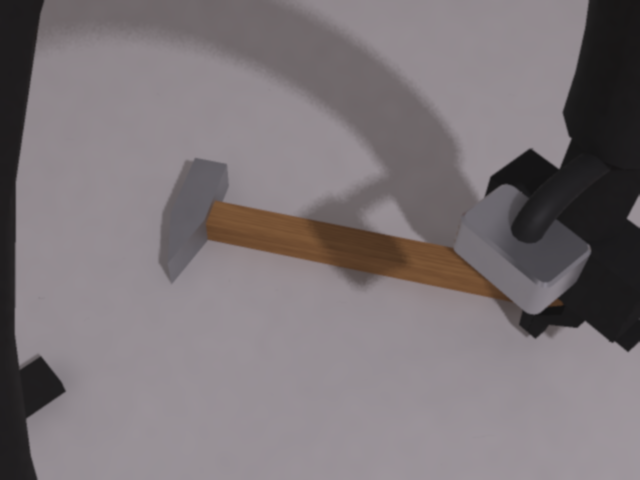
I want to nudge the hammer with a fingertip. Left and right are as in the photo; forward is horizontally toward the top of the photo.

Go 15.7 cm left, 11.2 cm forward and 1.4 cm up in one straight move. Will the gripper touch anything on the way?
Yes
